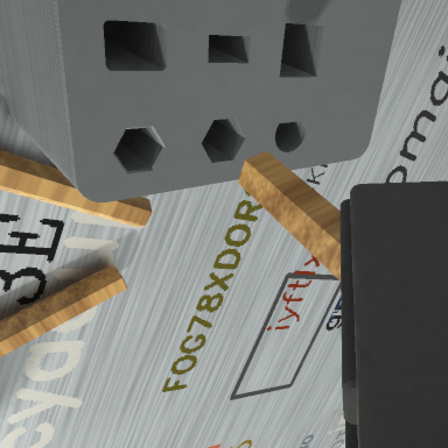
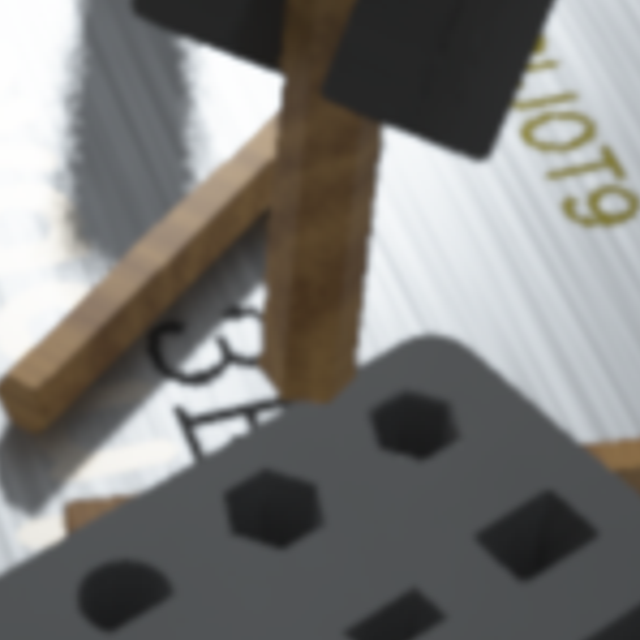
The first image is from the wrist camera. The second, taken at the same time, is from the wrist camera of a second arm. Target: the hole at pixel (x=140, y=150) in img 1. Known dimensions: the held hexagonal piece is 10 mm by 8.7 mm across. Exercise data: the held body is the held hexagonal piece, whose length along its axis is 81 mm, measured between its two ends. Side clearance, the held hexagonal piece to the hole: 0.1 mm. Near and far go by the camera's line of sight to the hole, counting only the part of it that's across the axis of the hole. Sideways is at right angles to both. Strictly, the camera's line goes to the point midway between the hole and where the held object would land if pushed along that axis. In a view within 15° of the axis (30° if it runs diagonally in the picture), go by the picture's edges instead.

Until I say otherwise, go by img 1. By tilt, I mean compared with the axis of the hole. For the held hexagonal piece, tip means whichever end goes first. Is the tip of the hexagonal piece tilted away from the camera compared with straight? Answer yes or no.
yes
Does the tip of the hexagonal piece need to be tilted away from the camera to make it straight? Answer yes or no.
no
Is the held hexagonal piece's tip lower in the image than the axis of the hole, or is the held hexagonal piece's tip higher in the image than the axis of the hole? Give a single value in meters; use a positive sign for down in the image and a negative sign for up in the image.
-0.0104
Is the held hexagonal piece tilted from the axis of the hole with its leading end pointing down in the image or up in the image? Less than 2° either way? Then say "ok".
Up
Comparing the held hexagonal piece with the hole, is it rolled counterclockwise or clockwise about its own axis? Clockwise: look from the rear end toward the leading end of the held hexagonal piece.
Counterclockwise
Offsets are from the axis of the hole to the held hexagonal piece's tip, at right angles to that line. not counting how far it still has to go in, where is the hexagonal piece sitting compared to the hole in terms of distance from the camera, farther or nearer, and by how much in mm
farther, 12.9 mm
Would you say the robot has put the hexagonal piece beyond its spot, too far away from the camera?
Yes
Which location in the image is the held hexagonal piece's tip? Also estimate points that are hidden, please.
[258, 172]
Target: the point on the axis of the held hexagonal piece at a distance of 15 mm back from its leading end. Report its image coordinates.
[298, 208]
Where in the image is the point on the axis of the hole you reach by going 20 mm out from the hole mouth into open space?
[189, 189]
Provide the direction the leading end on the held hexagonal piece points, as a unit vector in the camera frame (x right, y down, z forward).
[-0.59, -0.55, 0.59]
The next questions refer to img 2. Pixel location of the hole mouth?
[414, 425]
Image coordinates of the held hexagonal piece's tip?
[306, 376]
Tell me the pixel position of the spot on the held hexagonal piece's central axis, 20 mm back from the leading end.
[322, 214]
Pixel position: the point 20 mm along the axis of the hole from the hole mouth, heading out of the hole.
[430, 291]
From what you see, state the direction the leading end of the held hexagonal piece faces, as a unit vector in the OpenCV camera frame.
[-0.08, 0.63, 0.77]
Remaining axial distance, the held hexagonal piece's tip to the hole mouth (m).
0.0180 m
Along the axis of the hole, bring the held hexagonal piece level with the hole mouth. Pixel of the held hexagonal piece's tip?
[298, 495]
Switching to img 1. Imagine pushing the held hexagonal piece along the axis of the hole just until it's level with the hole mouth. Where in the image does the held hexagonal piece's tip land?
[211, 141]
